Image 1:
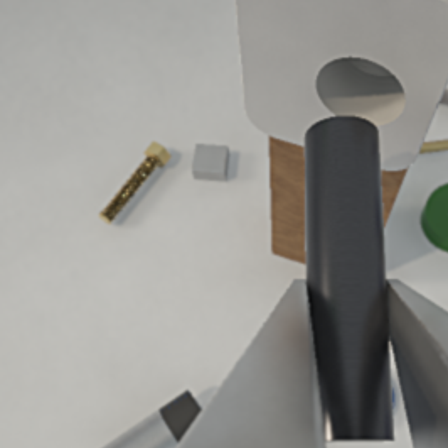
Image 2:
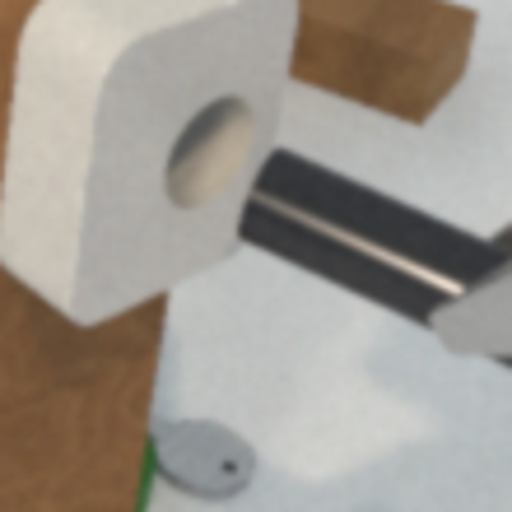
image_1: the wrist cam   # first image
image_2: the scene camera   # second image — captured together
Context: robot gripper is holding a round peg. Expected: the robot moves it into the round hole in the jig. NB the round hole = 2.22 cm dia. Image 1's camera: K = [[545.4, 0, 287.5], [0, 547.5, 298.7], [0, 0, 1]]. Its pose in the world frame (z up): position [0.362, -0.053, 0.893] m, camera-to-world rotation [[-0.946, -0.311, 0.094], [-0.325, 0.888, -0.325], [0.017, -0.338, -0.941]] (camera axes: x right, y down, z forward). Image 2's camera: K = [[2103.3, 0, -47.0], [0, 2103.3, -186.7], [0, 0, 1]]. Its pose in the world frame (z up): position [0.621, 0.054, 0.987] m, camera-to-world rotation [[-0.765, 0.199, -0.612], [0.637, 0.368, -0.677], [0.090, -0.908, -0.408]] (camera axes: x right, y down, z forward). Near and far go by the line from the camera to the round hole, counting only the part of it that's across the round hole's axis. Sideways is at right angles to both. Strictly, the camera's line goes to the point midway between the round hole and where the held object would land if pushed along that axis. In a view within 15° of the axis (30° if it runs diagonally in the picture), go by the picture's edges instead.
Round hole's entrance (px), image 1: [359, 94]
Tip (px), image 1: [341, 137]
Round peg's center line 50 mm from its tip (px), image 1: [347, 350]
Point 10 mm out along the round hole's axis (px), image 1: [347, 127]
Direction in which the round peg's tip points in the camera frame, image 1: [0.00, -0.96, 0.27]
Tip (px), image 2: [260, 192]
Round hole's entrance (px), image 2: [209, 153]
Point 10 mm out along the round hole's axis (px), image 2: [251, 180]
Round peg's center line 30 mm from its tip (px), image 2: [425, 269]
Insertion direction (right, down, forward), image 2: [-0.64, -0.37, 0.68]
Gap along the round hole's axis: 12.8 mm
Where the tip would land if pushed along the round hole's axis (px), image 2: [207, 156]
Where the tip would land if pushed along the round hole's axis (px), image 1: [357, 95]
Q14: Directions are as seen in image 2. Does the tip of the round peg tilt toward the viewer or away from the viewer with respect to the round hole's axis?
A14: Toward
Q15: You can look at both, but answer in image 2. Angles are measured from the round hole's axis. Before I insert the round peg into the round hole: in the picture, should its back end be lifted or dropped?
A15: Dropped
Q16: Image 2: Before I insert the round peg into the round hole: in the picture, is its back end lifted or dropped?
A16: Lifted
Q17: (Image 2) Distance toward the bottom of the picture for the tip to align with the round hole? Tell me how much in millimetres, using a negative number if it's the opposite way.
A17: -0.8
